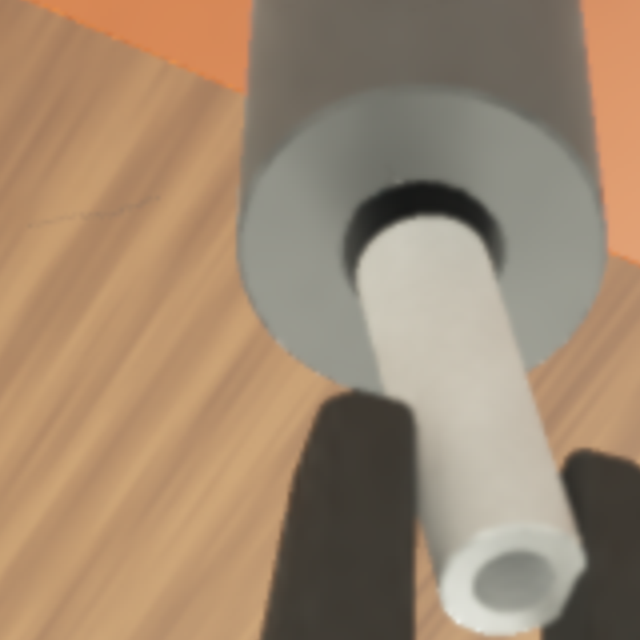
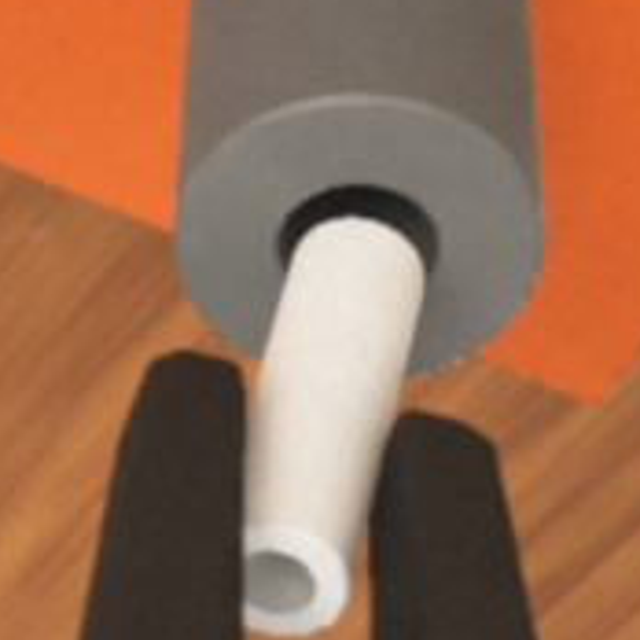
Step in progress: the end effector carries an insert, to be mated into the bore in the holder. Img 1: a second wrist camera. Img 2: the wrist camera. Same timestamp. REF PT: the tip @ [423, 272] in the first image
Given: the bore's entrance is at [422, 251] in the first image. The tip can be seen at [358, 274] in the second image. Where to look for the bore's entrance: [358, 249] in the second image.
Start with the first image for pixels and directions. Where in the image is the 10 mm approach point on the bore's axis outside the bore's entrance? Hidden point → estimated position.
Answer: [424, 347]
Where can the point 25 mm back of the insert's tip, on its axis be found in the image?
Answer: [505, 554]
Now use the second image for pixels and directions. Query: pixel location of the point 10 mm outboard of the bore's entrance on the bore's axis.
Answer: [358, 363]
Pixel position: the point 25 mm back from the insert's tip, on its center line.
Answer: [282, 555]
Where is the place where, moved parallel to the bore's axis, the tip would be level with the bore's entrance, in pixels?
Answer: [358, 249]
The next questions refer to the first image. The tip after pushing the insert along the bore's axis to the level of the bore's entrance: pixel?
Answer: [422, 251]
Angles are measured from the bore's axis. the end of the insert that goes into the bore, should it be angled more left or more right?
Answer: right
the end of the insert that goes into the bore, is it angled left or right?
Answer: left
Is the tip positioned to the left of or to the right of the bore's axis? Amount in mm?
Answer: 0.0 mm
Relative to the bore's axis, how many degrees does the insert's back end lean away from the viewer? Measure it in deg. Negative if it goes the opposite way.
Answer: 4
